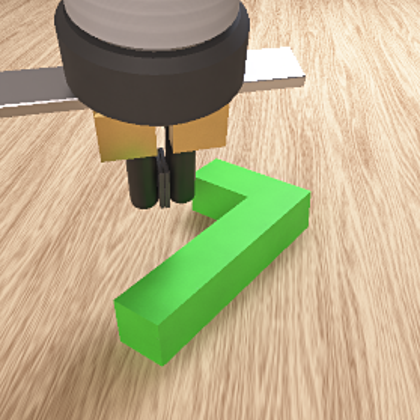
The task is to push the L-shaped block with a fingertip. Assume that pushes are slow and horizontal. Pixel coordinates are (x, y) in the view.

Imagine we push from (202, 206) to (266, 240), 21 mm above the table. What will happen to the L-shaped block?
It slides, and turns clockwise by about 30° (seen from above).
